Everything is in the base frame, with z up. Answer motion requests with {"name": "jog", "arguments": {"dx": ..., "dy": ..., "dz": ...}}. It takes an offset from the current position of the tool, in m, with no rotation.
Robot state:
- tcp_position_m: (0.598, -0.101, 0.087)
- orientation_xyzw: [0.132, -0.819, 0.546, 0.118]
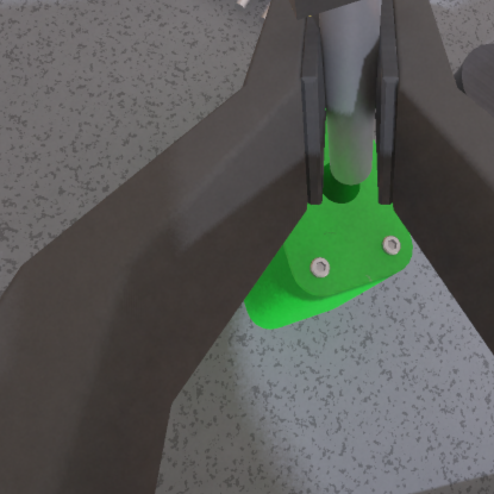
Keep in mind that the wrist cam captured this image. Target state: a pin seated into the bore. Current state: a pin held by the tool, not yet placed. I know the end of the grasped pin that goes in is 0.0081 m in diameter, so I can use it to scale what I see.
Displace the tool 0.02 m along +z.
{"name": "jog", "arguments": {"dx": 0.000, "dy": 0.000, "dz": 0.020}}
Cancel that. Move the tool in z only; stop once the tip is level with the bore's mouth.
{"name": "jog", "arguments": {"dx": 0.000, "dy": 0.000, "dz": -0.014}}
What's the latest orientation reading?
[0.132, -0.819, 0.546, 0.118]
